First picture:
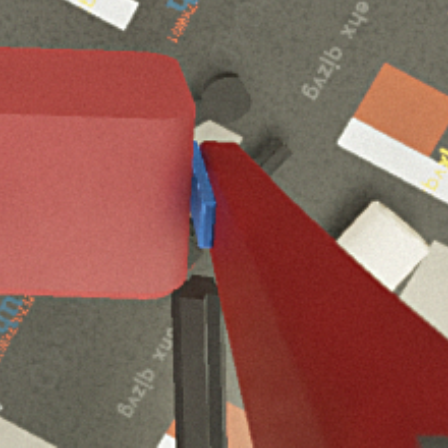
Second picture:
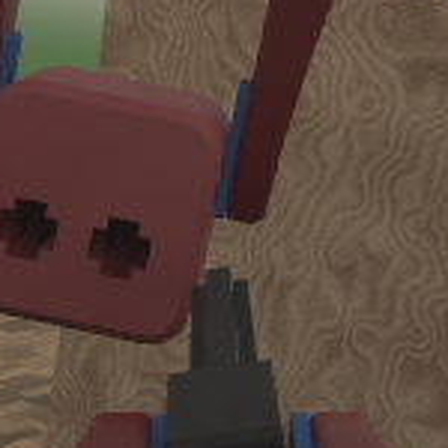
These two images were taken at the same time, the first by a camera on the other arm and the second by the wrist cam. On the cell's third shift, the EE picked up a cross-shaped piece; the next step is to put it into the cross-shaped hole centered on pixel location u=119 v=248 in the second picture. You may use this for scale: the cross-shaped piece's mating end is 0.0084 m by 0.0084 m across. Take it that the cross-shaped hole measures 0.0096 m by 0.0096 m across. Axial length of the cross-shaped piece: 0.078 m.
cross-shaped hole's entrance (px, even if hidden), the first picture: [98, 234]
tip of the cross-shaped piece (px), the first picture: [197, 286]
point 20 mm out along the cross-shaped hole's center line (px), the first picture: [94, 344]
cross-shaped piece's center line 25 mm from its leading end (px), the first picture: [201, 420]
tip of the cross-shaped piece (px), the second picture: [221, 294]
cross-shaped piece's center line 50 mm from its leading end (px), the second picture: [226, 400]
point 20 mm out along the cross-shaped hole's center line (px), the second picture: [101, 276]
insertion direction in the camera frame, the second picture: [0.05, -0.16, 0.99]
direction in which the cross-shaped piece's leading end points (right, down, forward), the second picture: [-0.02, -0.17, 0.99]
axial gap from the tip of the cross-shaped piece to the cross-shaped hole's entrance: 9.6 mm
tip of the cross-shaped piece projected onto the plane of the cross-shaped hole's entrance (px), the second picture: [224, 280]
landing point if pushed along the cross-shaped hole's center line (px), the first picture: [200, 233]
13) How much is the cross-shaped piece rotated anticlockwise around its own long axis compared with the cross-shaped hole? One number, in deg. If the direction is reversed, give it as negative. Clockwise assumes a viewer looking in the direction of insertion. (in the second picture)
20
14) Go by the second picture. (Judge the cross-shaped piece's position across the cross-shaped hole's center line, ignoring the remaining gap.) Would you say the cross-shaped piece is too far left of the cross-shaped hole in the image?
No
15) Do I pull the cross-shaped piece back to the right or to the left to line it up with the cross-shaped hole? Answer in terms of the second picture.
left
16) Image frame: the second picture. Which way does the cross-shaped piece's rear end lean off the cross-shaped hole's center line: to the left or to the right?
right
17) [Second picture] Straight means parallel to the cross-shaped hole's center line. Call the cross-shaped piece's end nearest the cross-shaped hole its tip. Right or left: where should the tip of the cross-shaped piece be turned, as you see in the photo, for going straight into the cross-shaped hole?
right
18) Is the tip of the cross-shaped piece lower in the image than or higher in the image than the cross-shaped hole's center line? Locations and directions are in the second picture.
lower
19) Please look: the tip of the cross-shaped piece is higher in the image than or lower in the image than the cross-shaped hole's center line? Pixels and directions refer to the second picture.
lower
